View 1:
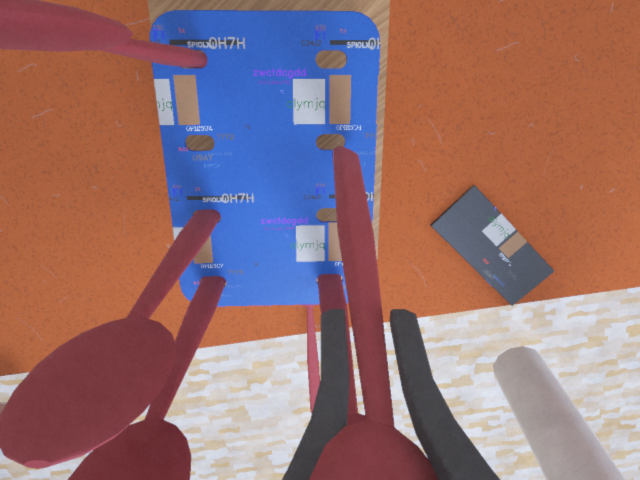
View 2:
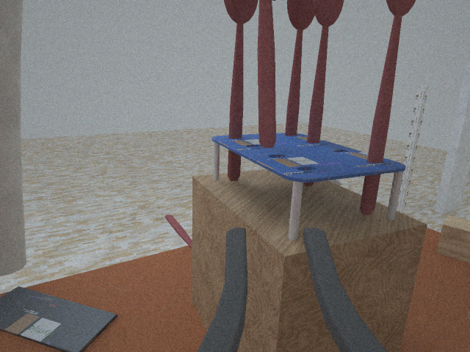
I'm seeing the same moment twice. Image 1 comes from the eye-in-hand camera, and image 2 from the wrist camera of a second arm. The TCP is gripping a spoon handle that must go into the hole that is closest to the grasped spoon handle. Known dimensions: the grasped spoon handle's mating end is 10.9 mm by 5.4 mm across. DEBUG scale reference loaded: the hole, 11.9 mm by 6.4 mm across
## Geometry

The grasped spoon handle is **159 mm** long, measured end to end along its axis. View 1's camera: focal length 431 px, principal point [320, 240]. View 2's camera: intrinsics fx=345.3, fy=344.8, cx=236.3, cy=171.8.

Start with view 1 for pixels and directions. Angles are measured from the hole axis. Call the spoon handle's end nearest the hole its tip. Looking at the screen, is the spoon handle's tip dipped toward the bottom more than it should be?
No
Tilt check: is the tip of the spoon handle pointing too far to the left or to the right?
right
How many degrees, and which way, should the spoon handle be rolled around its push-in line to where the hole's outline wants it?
26° counterclockwise.
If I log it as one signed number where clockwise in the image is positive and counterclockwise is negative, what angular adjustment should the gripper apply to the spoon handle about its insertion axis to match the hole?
-26°
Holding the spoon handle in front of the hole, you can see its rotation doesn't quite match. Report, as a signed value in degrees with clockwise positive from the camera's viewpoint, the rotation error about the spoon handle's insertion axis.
+26 degrees
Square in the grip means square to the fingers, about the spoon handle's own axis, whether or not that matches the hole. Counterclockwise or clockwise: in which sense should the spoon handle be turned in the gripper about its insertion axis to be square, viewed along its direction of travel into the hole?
Counterclockwise
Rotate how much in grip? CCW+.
+26°
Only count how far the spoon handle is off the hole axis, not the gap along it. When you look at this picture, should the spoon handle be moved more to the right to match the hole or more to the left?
left
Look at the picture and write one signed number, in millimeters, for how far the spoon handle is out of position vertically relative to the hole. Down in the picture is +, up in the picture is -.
+3.1 mm
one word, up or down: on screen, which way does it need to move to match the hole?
up
